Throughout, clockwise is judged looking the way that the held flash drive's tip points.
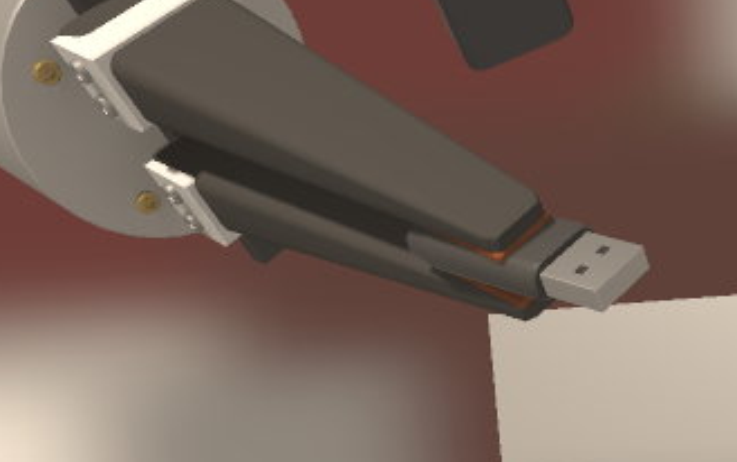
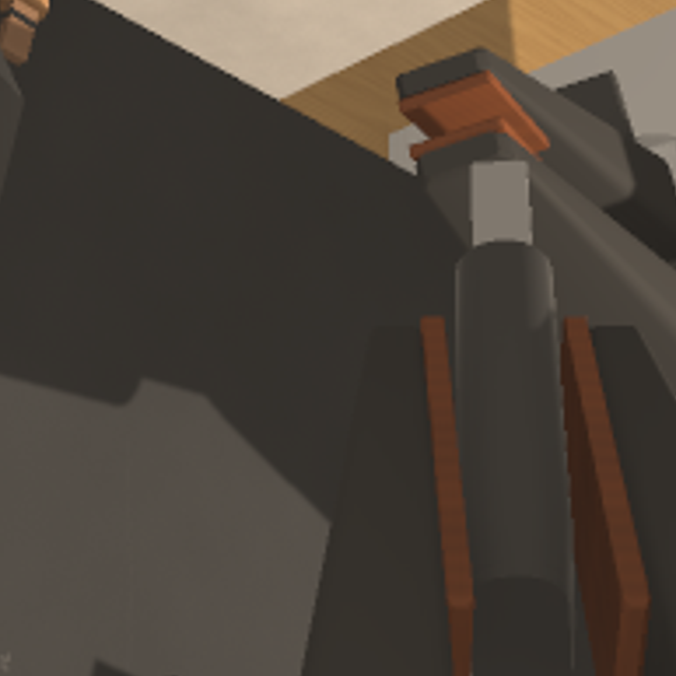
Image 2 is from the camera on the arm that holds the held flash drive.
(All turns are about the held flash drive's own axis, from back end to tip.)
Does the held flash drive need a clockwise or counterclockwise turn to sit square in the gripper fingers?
Clockwise
